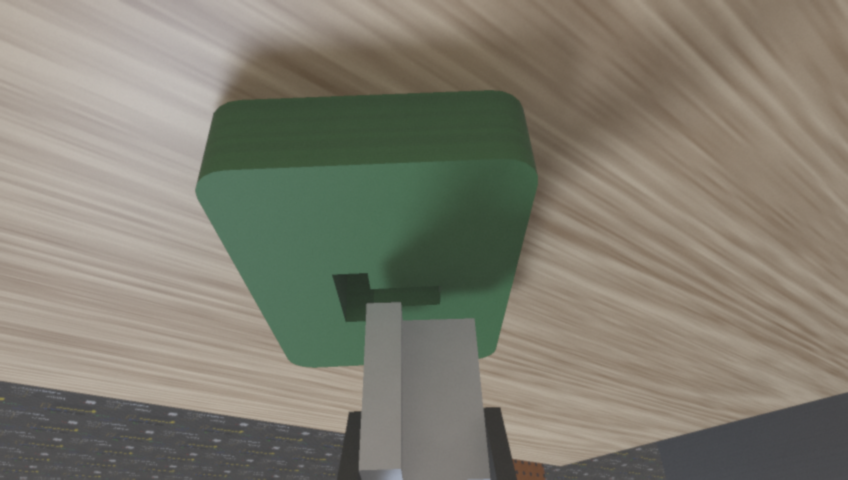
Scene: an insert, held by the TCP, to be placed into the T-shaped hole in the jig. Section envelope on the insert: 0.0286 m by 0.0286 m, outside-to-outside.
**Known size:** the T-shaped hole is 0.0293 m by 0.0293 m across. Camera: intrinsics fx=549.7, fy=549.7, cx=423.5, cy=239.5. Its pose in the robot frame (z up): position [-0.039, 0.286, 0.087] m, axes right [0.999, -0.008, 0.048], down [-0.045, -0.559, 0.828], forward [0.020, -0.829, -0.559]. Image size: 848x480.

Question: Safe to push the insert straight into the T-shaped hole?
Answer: No. Tilt the insert's tail end 5.8° away from the camera, pivoting on its leading end. Move the insert 9.0 mm left and 0.9 mm toward the camera. Then slide it straight in.
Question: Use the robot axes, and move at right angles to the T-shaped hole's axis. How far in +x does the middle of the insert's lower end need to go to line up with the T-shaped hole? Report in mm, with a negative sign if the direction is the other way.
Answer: -8.9
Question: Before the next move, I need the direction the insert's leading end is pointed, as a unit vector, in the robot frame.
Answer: [0.02, -0.10, -0.99]
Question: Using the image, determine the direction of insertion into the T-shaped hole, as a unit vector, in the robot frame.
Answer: [0.00, 0.00, -1.00]
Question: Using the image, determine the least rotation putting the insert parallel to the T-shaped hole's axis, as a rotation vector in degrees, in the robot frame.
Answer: [6, 1, 0]
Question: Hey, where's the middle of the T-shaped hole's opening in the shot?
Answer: (389, 297)
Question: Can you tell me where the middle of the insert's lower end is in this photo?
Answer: (422, 330)
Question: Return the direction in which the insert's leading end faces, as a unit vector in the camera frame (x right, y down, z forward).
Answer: [-0.03, -0.77, 0.64]
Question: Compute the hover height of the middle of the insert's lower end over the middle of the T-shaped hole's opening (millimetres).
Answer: 10.1 mm
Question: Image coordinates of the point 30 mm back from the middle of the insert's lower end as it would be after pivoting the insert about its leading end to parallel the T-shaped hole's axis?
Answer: (428, 440)
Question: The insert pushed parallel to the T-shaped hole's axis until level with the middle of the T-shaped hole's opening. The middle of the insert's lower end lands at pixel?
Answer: (420, 298)
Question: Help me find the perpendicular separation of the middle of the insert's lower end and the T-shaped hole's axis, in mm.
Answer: 9.0 mm
